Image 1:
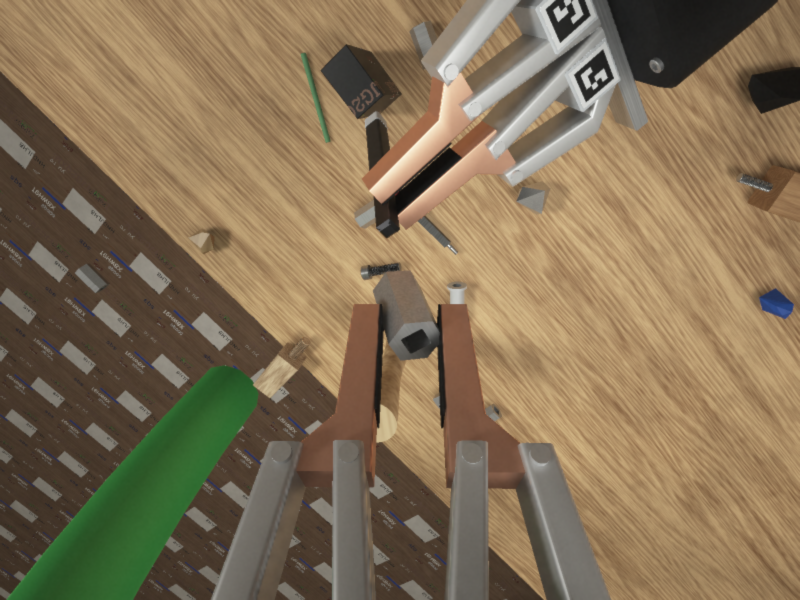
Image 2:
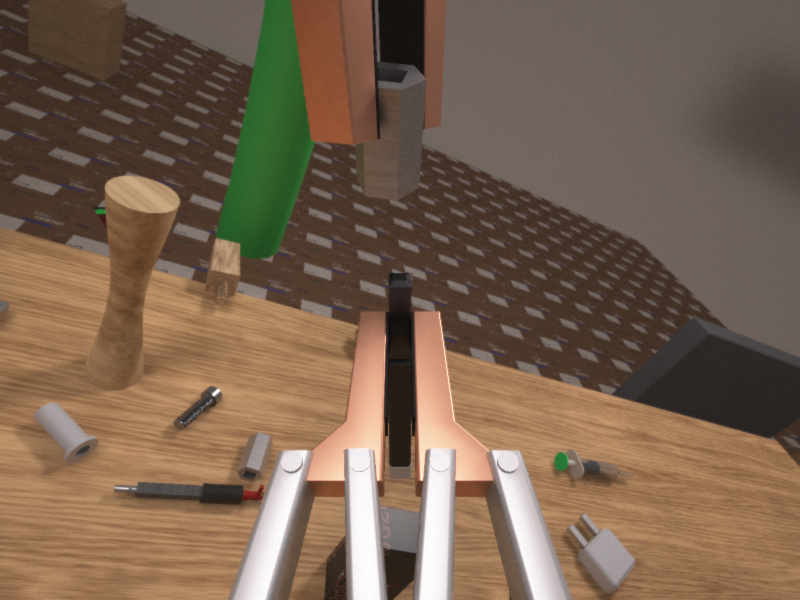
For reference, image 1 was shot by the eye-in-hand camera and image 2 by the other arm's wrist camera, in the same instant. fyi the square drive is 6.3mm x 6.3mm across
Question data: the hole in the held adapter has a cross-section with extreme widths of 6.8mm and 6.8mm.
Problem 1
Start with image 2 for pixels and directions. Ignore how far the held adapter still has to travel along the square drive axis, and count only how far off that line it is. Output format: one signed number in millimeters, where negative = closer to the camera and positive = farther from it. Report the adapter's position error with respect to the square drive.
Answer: 1

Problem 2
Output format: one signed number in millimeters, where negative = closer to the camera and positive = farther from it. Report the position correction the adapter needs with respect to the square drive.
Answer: -1

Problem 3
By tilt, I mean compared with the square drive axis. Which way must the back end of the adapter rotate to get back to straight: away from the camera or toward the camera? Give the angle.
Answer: Away from the camera, 11°

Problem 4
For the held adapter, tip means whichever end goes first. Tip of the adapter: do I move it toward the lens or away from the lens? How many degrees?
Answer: Toward the lens, 11°

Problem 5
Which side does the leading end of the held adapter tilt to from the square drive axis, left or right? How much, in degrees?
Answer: 2° left

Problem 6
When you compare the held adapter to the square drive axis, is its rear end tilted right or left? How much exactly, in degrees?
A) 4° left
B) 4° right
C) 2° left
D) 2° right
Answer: D

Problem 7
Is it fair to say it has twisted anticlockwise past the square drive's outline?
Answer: No

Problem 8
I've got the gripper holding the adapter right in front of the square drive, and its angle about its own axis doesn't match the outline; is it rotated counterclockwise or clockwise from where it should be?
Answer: It's rotated 12° clockwise from where it should be.
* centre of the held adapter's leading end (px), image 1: [396, 288]
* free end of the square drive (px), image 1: [388, 231]
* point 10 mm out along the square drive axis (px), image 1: [390, 248]
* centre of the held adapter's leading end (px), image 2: [387, 183]
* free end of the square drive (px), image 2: [400, 276]
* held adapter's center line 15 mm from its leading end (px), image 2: [388, 124]
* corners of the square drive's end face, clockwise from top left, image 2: [390, 271], [409, 271], [409, 281], [390, 281]
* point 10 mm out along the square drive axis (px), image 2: [400, 244]
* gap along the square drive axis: 26 mm
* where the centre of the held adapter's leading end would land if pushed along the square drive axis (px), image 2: [389, 274]
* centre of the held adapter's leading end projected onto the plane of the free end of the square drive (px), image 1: [390, 238]
